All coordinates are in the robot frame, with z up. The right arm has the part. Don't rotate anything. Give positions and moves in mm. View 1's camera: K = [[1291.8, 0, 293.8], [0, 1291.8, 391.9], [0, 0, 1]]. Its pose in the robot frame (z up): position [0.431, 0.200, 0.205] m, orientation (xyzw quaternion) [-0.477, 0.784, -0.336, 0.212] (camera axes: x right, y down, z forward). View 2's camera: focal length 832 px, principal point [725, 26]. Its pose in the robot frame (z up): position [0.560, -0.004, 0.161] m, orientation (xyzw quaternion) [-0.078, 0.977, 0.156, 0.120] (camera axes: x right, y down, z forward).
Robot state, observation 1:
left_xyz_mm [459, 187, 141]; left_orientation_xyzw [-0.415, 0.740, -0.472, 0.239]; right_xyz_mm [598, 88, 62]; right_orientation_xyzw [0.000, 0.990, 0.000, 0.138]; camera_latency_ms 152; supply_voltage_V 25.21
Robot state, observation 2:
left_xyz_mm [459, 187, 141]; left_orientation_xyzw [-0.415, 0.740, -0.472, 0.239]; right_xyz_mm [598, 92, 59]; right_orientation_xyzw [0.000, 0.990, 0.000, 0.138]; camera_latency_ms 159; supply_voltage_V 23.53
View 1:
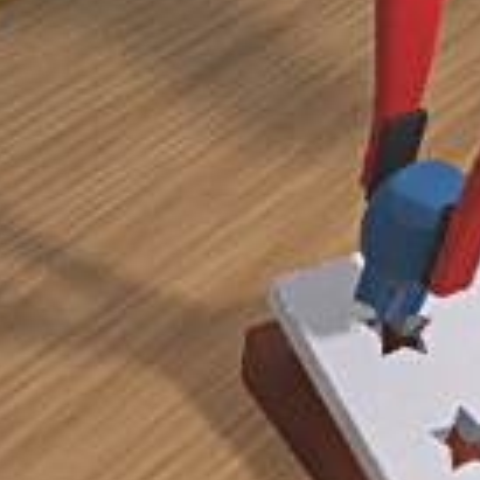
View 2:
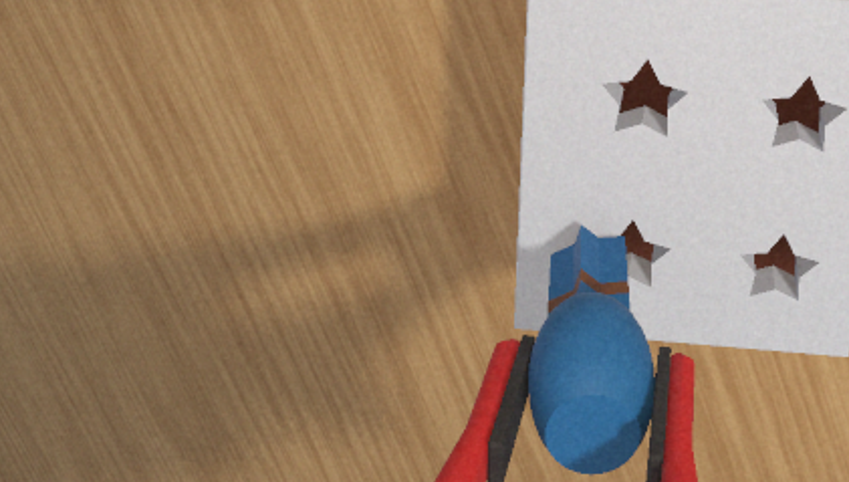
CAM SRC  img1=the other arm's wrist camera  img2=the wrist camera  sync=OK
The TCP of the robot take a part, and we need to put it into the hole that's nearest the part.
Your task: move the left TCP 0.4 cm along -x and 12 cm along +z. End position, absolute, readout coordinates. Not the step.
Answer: [455, 187, 261]
